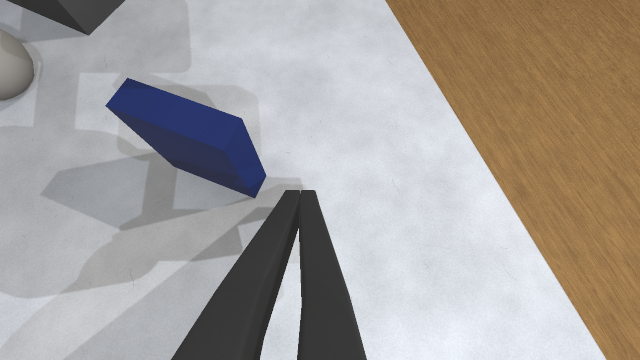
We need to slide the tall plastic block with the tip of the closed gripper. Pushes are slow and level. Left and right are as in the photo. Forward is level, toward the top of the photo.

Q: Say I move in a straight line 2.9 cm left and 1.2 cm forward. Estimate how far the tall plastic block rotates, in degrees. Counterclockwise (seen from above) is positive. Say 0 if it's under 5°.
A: 0

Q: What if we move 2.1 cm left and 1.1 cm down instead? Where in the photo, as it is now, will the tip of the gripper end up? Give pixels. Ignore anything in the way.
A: (265, 208)

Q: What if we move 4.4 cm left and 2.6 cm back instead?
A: (215, 251)

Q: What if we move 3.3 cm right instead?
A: (360, 203)

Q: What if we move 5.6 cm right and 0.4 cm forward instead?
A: (400, 197)
